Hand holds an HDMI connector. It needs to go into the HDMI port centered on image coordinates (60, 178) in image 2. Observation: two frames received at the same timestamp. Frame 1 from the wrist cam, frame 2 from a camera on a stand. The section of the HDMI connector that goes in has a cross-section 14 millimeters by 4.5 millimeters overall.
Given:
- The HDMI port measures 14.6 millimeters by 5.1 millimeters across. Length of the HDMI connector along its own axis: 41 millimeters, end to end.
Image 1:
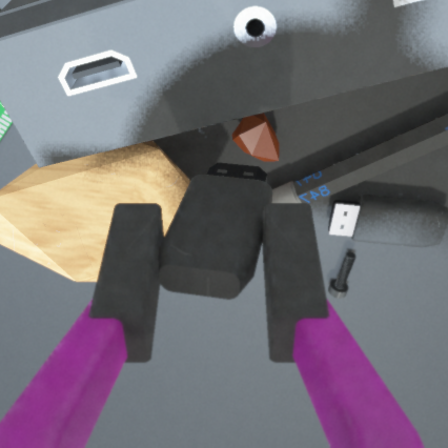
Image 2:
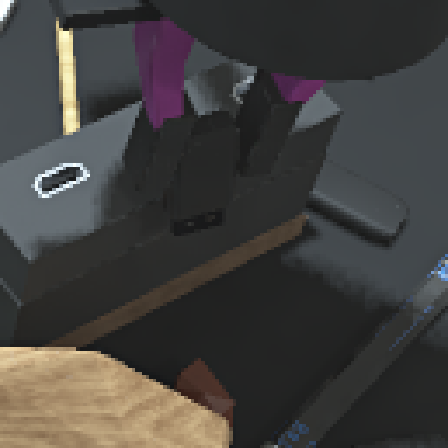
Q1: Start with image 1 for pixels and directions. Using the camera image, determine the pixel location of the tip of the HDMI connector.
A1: (238,172)
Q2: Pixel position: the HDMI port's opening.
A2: (95,71)
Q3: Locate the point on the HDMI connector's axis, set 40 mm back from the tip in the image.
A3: (200,278)
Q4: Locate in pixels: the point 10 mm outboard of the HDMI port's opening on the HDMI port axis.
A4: (84,92)
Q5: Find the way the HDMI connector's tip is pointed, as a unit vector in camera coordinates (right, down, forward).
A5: [0.19, -0.52, 0.83]
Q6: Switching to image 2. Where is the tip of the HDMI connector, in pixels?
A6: (196,225)
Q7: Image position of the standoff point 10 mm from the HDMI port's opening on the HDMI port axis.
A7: (65,155)
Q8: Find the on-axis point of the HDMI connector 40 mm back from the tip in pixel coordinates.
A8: (204,126)
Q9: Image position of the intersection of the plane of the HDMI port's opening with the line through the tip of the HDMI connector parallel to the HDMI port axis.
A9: (195,227)
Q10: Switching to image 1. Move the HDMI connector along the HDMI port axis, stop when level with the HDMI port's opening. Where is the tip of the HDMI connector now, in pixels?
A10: (238,169)
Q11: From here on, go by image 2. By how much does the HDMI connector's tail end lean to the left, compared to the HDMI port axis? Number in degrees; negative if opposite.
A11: 9
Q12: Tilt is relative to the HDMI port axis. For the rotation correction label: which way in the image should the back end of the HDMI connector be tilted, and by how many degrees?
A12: Right, 9°
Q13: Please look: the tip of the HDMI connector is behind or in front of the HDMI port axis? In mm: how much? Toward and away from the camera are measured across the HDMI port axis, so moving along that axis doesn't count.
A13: in front, 3.6 mm
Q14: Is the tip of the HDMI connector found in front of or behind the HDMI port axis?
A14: in front
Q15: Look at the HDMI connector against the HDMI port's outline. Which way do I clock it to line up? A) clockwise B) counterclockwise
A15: B
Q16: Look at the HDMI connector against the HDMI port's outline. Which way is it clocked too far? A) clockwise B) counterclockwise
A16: A
